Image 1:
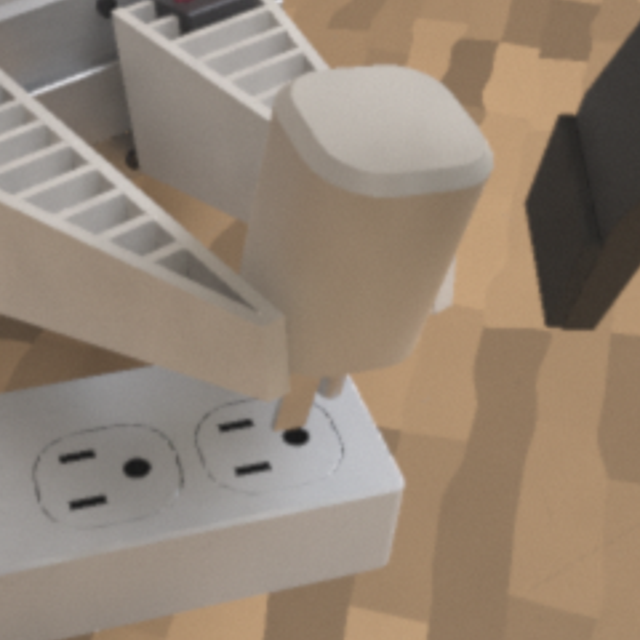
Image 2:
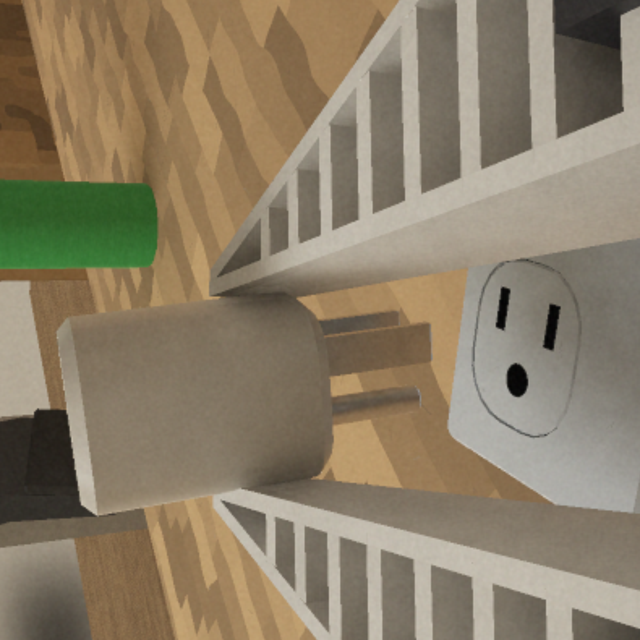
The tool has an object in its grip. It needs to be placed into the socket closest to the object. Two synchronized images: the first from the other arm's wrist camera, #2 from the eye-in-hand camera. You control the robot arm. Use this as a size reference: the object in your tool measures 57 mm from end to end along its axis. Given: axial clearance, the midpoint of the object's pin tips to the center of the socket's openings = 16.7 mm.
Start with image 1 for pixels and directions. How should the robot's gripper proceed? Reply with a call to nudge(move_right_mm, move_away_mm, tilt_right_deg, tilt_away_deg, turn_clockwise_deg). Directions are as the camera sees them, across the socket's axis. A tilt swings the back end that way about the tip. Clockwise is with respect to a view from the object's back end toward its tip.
nudge(-5.6, 4.3, -9, 4, 5)
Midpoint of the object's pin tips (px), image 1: (299, 396)
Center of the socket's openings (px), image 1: (268, 441)
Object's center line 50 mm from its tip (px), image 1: (373, 162)
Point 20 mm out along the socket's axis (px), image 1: (271, 366)
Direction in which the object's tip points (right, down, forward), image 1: [-0.14, 0.55, 0.82]
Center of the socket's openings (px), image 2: (521, 347)
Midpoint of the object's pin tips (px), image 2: (415, 364)
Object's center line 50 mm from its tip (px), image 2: (115, 408)
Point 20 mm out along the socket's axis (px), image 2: (420, 353)
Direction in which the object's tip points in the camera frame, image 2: [0.96, -0.14, 0.24]
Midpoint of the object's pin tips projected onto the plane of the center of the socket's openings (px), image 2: (497, 358)
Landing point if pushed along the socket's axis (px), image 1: (295, 458)
